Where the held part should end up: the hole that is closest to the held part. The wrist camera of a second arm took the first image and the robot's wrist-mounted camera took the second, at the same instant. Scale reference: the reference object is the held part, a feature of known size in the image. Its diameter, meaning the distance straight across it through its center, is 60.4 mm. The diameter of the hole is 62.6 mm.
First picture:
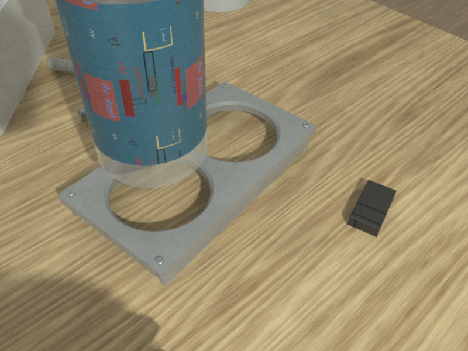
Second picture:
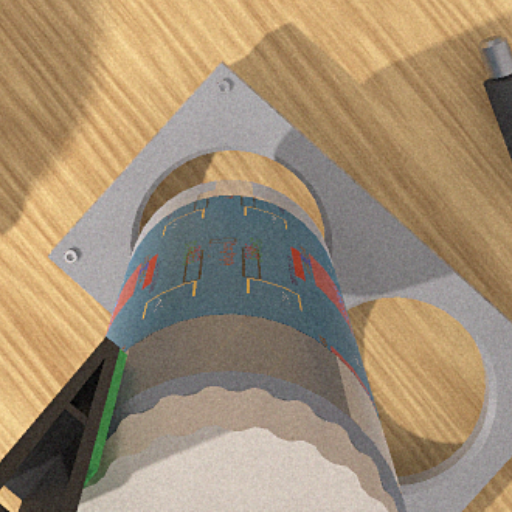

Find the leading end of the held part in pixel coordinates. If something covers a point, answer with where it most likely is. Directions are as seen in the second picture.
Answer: (230,279)
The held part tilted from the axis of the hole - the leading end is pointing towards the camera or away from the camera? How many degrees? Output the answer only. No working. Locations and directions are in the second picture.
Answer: 0°
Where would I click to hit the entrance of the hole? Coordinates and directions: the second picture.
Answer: (231,246)
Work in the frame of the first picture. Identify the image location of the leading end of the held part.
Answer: (153,151)
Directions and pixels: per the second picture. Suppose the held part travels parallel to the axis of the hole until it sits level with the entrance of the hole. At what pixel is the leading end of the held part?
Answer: (231,245)
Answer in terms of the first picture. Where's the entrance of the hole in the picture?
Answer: (159,188)
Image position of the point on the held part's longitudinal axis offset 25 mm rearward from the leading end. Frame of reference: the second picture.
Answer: (230,313)
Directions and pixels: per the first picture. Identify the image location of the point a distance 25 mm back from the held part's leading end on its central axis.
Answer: (148,116)
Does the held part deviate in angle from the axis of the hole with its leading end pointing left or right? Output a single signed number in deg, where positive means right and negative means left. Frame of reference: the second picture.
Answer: 0
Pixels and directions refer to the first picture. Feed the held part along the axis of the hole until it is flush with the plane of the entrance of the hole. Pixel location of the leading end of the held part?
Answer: (159,188)
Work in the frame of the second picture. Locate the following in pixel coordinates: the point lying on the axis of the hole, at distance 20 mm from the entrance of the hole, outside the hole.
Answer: (231,268)
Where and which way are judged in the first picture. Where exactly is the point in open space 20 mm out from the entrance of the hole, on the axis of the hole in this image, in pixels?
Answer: (156,164)
